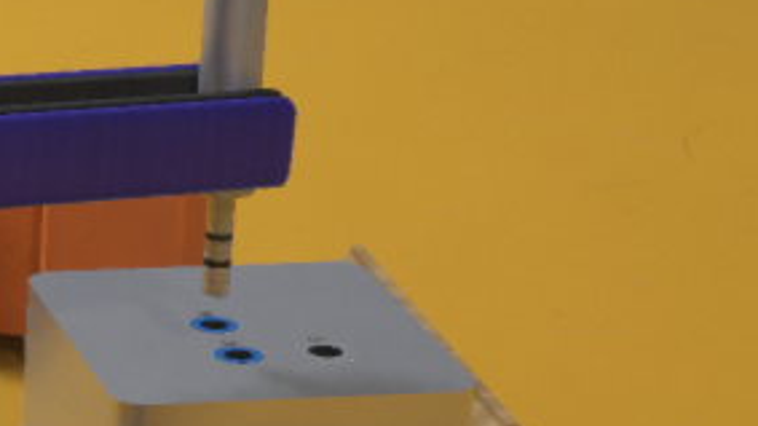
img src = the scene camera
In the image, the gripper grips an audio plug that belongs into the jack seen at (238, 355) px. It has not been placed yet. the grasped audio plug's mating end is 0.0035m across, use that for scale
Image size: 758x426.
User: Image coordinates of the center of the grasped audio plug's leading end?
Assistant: x=214, y=296
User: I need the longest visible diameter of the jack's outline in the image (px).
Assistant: 30
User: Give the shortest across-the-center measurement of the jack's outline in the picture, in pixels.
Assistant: 10
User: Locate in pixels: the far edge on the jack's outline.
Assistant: x=239, y=350
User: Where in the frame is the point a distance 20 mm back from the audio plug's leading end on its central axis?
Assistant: x=225, y=144
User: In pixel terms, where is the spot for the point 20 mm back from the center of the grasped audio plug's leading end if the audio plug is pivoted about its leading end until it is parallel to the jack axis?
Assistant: x=224, y=145
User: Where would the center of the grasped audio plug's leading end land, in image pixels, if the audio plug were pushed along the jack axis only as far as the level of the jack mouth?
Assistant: x=211, y=359
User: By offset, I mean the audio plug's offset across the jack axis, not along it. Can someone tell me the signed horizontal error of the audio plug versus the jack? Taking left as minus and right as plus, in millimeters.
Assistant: -3.5 mm
